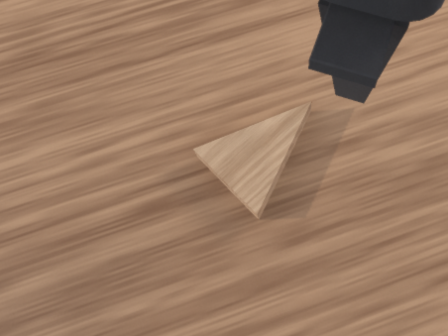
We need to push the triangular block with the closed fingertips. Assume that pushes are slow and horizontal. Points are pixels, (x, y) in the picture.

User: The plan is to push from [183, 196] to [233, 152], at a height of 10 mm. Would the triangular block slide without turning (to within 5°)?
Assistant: No.
